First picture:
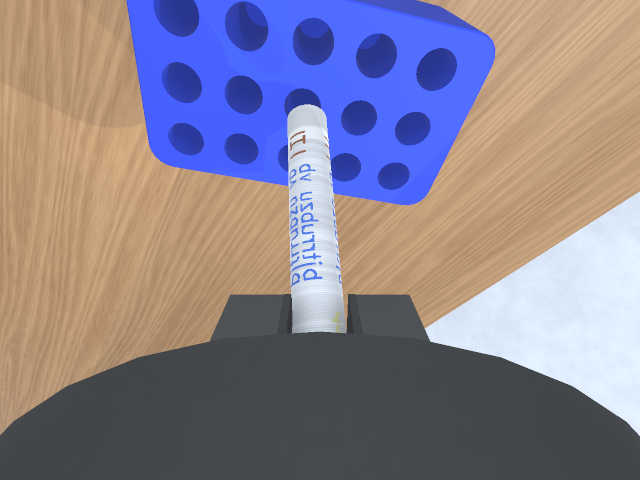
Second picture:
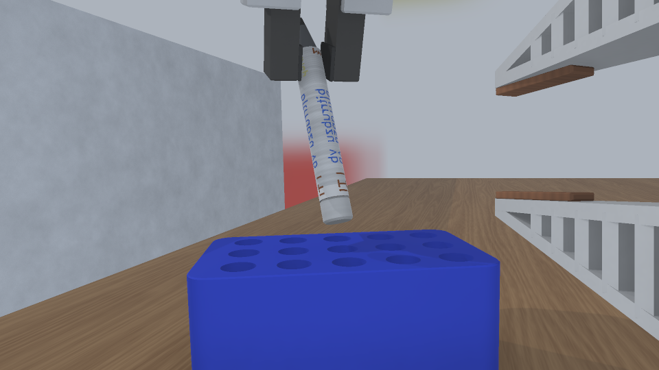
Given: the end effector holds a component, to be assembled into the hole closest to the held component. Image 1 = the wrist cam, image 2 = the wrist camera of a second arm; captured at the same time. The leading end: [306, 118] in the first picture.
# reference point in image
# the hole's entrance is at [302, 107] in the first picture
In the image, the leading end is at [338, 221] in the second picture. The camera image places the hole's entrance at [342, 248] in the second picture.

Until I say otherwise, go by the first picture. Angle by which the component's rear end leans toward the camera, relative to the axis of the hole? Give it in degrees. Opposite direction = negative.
-20

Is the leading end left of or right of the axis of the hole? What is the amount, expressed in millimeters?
right, 1.9 mm

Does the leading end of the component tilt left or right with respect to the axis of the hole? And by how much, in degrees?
left, 6°

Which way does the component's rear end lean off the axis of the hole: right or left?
right

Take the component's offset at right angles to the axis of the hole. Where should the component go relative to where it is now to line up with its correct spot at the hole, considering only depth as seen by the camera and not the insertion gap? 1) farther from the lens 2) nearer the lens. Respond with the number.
1

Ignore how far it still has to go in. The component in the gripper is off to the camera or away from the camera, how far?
To the camera, 1.4 mm.
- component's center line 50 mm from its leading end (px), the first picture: [313, 240]
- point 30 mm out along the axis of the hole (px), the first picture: [299, 142]
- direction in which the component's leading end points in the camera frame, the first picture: [-0.06, -0.89, 0.45]
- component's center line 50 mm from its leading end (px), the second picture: [320, 122]
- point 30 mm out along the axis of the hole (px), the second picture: [341, 185]
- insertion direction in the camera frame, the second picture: [0.02, 1.00, 0.10]
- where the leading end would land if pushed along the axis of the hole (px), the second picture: [339, 249]
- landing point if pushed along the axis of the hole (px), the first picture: [307, 104]
